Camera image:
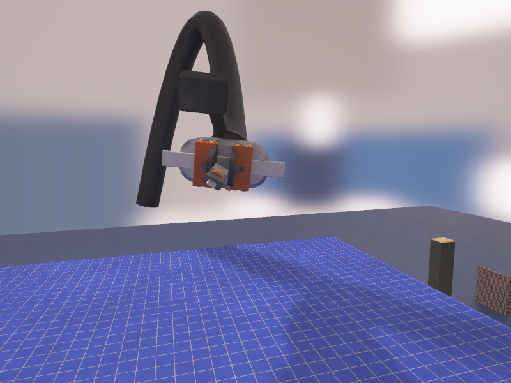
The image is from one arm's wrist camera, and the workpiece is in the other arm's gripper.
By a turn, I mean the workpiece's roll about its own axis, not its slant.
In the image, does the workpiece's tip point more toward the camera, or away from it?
Toward

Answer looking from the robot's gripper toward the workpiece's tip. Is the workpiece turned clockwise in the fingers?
No

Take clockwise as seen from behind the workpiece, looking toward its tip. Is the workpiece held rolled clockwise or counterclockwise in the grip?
Counterclockwise

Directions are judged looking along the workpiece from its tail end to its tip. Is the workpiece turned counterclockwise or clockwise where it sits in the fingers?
Counterclockwise

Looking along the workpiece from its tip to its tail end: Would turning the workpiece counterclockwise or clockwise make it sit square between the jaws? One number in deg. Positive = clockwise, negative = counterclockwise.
-22
